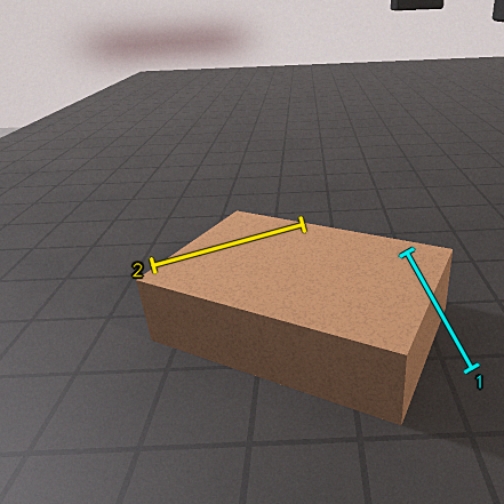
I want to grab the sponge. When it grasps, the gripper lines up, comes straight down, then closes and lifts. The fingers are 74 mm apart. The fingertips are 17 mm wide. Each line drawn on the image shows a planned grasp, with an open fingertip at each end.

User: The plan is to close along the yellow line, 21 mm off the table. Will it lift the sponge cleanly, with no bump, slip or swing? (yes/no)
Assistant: no
